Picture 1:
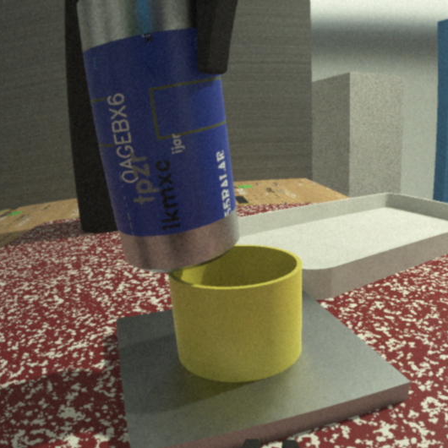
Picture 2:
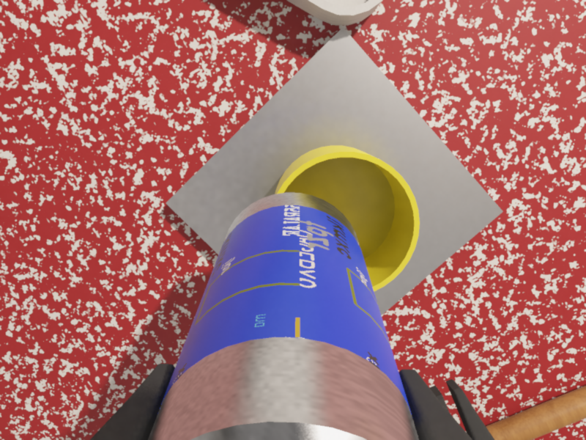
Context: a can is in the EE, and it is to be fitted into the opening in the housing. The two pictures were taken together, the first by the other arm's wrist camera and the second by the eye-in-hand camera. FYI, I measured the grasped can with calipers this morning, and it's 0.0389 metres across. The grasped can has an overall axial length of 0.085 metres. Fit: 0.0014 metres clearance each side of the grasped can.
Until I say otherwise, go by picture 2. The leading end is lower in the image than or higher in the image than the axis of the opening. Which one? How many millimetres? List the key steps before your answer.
Leading end at (291, 254), opening at (344, 227)
Gap along the axis ≈ 6.1 mm
Pushed straight in, it lands at (291, 249)
Its miss has a component of 21.6 px down in the image
Scale that way ≈ 3.24 px/mm
Offset = 21.6 / 3.24 = 6.7 mm
=> Lower, 6.7 mm
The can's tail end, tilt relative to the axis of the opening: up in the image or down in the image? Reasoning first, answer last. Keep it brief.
Leading end at (291, 254)
50 mm back along its center line: (287, 369)
If it were straight, that would be at (290, 334)
The difference has a component of 36.0 px down in the image
At about 4.98 px/mm, that's 36.0 / 4.98 = 7.2 mm
Its tail end leans asin(7.2 / 50) = 8° that way, so its leading end points up in the image
=> Down
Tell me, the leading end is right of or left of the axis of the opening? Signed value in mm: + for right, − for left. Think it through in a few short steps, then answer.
Leading end at (291, 254), opening at (344, 227)
Gap along the axis ≈ 6.1 mm
Pushed straight in, it lands at (291, 249)
Its miss has a component of 52.4 px left
Scale that way ≈ 3.34 px/mm
Offset = 52.4 / 3.34 = 15.7 mm
=> -15.7
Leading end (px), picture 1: (182, 247)
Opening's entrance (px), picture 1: (234, 263)
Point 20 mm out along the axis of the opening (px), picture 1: (231, 204)
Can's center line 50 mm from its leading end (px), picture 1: (156, 97)
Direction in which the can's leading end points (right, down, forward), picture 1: [0.08, 0.84, 0.53]
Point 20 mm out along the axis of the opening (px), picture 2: (352, 245)
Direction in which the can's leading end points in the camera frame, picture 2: [0.01, -0.35, 0.94]
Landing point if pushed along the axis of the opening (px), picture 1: (184, 265)
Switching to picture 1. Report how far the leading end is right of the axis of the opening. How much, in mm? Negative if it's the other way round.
-16.9
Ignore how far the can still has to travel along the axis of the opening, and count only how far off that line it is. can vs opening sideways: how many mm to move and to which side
16.9 mm, right
